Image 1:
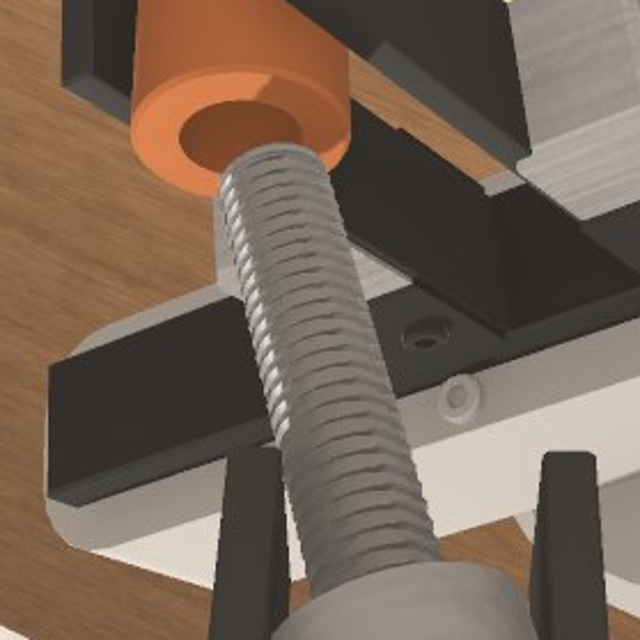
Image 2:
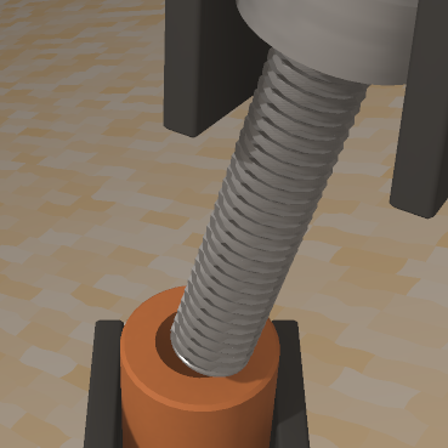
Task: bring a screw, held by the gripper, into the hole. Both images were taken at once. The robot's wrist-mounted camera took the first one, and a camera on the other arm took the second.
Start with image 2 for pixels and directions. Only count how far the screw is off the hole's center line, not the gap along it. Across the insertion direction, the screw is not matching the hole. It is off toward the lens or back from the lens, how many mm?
Toward the lens, 2.4 mm.

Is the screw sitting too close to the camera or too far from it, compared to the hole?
Too close

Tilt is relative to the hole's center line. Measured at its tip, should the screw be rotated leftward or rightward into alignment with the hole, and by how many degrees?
Rightward, 12.8°

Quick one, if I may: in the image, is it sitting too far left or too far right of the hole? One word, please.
right

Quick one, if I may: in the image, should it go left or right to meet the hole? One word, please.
left

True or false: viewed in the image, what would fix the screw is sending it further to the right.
False
